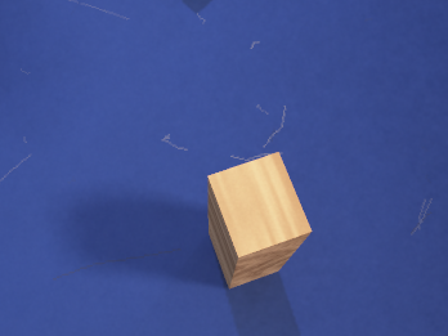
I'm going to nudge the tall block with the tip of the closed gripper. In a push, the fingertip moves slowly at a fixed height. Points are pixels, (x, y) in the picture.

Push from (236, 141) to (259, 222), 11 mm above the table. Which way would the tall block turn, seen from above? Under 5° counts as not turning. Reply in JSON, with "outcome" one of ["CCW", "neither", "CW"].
{"outcome": "CW"}
